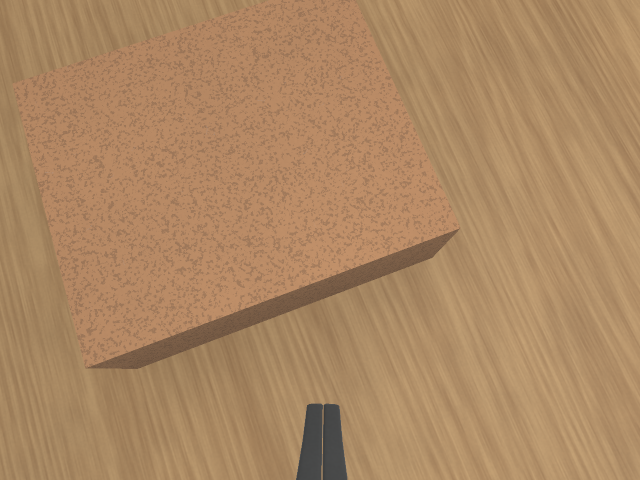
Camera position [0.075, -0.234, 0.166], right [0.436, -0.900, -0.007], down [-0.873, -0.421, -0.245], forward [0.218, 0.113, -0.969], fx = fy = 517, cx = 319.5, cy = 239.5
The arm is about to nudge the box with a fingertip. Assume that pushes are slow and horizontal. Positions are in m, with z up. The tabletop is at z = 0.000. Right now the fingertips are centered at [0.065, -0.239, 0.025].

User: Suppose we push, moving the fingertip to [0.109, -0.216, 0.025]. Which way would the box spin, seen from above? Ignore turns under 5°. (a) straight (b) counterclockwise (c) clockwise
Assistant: b
